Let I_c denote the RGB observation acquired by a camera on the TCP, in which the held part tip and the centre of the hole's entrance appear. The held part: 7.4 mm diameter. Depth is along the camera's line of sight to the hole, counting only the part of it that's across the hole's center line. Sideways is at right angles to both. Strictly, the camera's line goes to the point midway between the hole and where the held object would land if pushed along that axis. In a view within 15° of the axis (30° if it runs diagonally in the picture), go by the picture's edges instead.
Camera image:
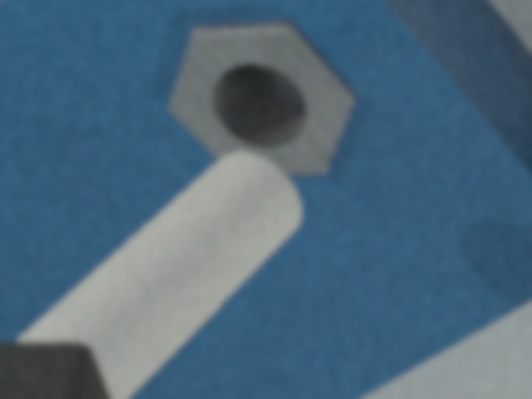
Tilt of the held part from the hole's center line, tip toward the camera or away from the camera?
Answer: toward
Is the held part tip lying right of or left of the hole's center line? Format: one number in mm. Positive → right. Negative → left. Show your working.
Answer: Tip at (257, 195), hole at (260, 106)
Gap along the axis ≈ 13.8 mm
Pushed straight in, it lands at (295, 109)
Its miss has a component of 33.3 px right
Scale that way ≈ 12.82 px/mm
Offset = 33.3 / 12.82 = 2.6 mm
Answer: +2.6
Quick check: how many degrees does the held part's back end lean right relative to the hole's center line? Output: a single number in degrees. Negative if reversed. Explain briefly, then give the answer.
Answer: Tip at (257, 195)
20 mm back along its center line: (99, 345)
If it were straight, that would be at (188, 352)
The difference has a component of 84.3 px left
At about 15.93 px/mm, that's 84.3 / 15.93 = 5.3 mm
Its back end leans asin(5.3 / 20) = 15° that way, so its tip points right
Answer: -15
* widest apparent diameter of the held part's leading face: 101 px
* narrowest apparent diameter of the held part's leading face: 67 px
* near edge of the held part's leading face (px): (270, 162)
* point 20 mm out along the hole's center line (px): (197, 237)
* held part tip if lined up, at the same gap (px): (218, 193)
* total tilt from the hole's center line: 18 degrees
